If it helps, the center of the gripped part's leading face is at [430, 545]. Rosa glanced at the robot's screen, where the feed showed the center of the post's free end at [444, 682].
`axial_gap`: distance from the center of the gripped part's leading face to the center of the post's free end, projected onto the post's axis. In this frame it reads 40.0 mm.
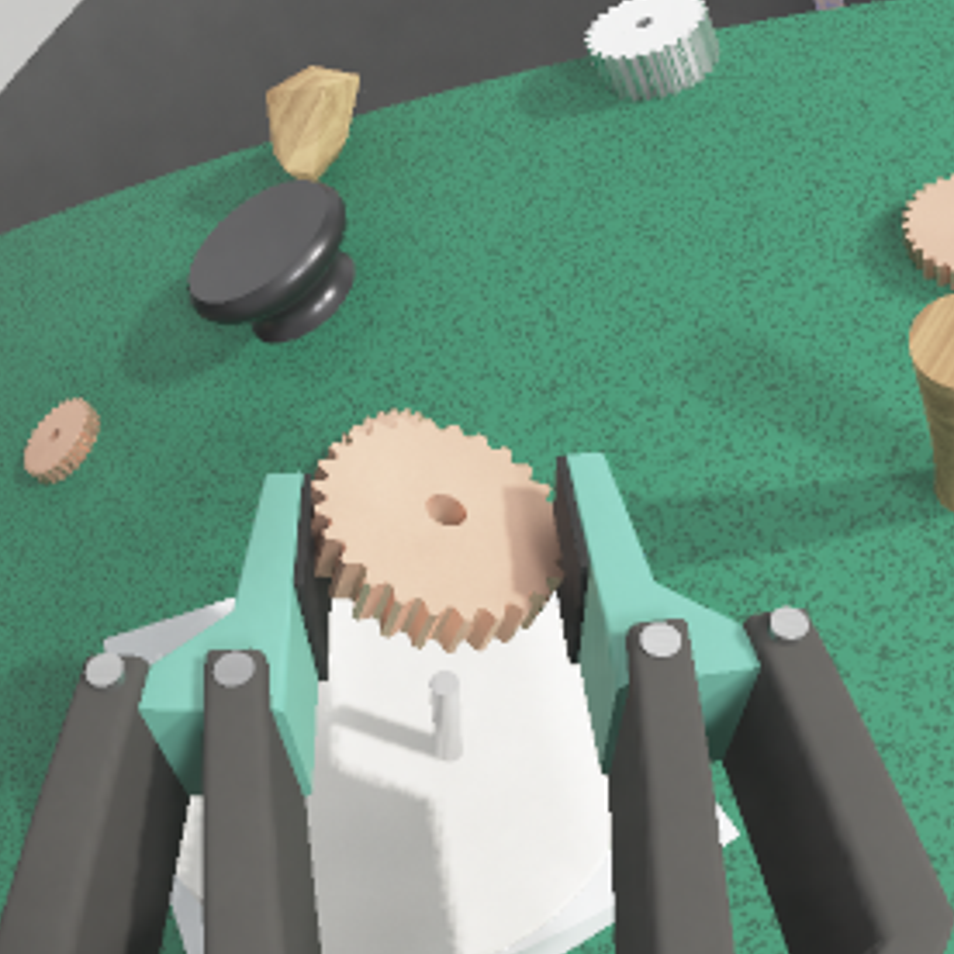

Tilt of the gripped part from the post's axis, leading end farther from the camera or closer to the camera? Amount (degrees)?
2° farther

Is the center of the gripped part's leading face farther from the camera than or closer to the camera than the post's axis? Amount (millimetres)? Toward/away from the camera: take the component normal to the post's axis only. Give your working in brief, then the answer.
Leading end at [430, 545], post at [444, 682]
Gap along the axis ≈ 40.0 mm
Pushed straight on, it lands at [442, 696]
Its miss has a component of 14.0 px closer to the camera
Scale that way ≈ 4.67 px/mm
Offset = 14.0 / 4.67 = 3.0 mm
Answer: 3.0 mm closer

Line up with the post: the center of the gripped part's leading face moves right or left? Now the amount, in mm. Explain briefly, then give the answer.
Leading end at [430, 545], post at [444, 682]
Gap along the axis ≈ 40.0 mm
Pushed straight on, it lands at [442, 696]
Its miss has a component of 2.9 px left
Scale that way ≈ 5.69 px/mm
Offset = 2.9 / 5.69 = 0.5 mm
Answer: 0.5 mm right
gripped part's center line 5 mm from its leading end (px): [440, 522]
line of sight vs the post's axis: 34°
